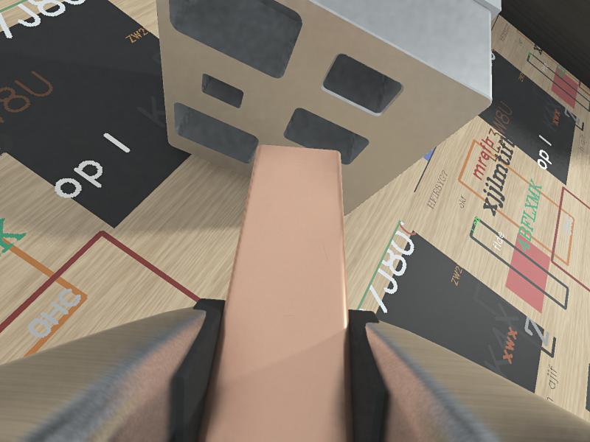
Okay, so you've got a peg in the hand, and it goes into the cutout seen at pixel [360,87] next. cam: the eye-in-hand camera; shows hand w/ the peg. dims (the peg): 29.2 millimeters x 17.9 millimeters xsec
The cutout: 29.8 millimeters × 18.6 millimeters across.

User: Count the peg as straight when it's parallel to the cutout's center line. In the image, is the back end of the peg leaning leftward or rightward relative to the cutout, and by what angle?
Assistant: Rightward, 10°
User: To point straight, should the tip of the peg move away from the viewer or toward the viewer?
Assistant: toward
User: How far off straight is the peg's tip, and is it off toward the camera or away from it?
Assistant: 13°, away from the camera
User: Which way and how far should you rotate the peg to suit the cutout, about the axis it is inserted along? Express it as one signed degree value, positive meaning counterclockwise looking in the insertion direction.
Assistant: -18°
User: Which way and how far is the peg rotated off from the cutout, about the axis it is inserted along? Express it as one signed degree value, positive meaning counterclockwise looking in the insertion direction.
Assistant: +18°
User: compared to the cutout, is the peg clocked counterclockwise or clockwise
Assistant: counterclockwise
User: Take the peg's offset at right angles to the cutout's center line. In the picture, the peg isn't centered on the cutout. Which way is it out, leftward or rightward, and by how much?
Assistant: Leftward, 15.5 mm
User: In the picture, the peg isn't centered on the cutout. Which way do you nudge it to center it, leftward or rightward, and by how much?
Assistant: Rightward, 15.5 mm
